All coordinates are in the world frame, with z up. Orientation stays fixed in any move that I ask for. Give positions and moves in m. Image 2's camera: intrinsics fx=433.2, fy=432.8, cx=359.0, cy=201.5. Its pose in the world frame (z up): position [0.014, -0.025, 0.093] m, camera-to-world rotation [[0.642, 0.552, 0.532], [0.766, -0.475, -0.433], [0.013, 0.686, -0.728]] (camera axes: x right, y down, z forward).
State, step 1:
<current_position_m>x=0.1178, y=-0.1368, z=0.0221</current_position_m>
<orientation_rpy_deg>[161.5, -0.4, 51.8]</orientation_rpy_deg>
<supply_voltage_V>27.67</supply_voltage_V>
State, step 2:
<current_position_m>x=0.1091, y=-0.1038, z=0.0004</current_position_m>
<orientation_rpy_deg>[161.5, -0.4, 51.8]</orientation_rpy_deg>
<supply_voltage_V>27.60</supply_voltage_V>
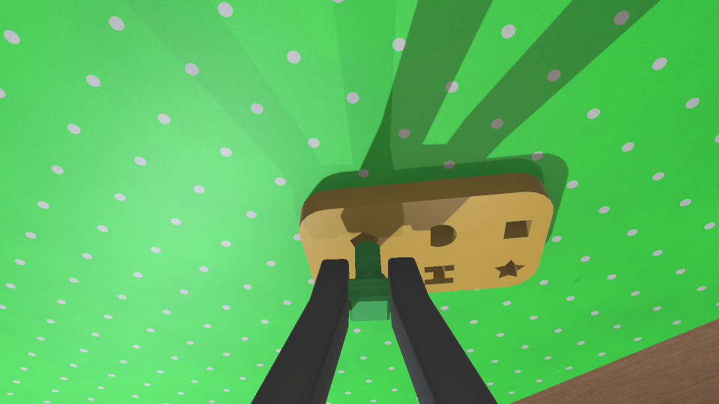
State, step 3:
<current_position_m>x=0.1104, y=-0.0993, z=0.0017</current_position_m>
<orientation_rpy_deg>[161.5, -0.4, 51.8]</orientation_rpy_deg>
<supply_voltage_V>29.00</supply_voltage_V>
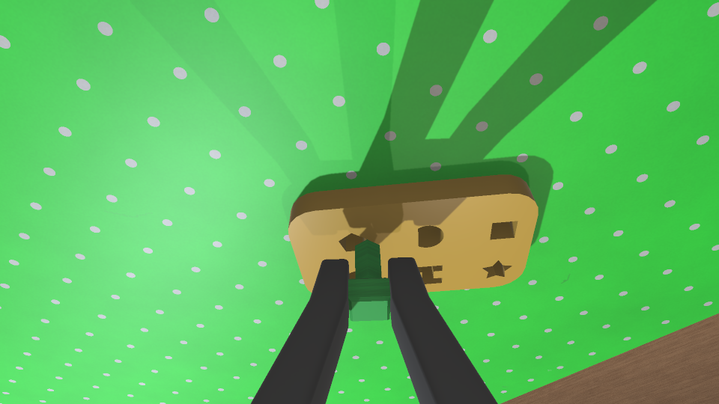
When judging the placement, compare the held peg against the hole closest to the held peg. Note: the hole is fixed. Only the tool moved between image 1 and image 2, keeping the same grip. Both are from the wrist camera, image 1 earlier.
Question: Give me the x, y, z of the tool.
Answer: x=0.1104, y=-0.0993, z=0.0017
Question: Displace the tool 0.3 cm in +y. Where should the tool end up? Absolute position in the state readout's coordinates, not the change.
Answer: x=0.1104, y=-0.0963, z=0.0017
